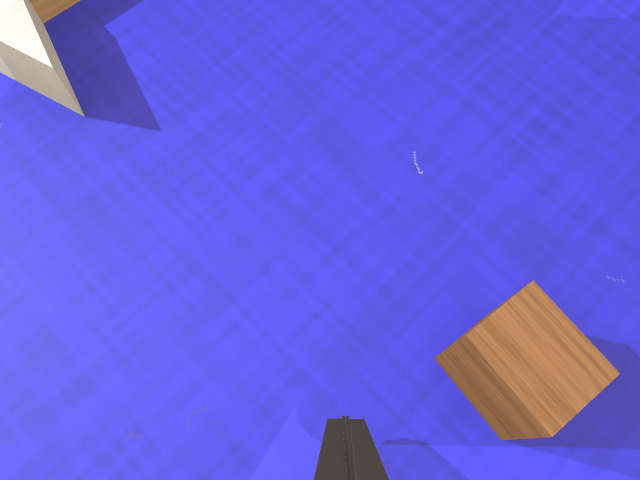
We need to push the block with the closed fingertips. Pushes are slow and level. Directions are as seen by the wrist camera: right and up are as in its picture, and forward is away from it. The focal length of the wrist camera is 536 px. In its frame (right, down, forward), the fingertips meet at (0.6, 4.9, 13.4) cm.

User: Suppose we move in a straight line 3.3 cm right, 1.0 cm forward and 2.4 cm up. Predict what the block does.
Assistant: It slides, and turns clockwise by about 30° (seen from above).

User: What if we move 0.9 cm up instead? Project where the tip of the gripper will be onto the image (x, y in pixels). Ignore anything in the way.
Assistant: (344, 402)
